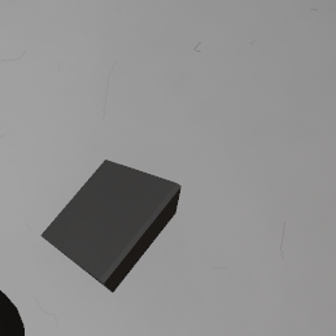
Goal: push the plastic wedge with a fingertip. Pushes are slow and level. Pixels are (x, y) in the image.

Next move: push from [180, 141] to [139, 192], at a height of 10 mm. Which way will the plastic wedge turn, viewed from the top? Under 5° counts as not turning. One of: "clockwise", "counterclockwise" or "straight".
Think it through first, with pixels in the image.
In the image, it goes mostly down.
The center of mass is at [117, 225].
The push's line passes through the center of mass.
Pushing down, through the center of mass, slides it with almost no turn.
Answer: straight
